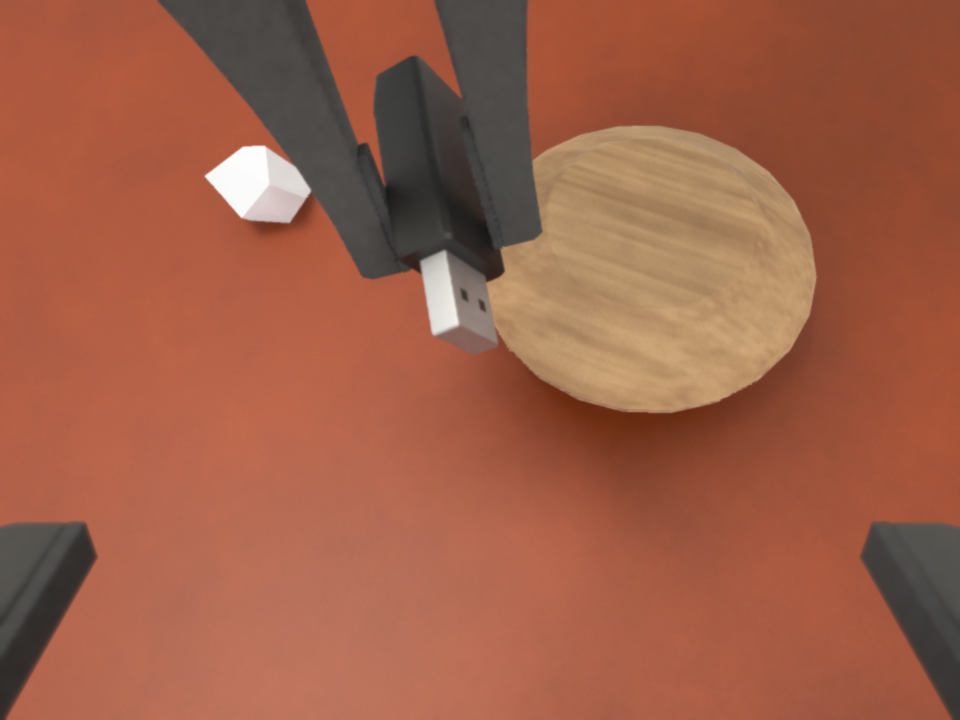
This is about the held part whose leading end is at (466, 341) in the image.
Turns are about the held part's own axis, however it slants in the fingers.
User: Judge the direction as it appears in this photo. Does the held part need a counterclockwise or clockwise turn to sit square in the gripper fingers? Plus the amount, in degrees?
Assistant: 19° clockwise

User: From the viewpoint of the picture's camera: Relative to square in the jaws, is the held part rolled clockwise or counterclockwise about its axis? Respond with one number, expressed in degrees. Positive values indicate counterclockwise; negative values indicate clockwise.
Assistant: 19

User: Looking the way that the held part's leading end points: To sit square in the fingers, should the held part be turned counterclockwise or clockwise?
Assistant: counterclockwise
